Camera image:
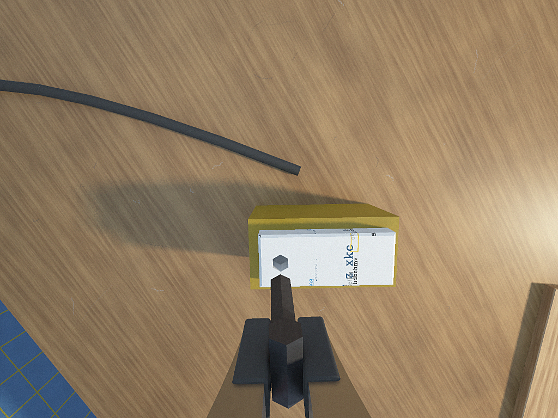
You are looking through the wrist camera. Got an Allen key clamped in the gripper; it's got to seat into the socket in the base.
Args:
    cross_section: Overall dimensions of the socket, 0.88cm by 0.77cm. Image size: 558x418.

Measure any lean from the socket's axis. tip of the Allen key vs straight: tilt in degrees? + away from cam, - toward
-9°

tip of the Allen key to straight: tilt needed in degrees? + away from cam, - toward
+9°

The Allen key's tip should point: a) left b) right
b

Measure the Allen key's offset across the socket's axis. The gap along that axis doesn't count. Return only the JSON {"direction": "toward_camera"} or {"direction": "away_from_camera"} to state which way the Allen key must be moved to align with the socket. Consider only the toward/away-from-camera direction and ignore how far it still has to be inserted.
{"direction": "away_from_camera"}
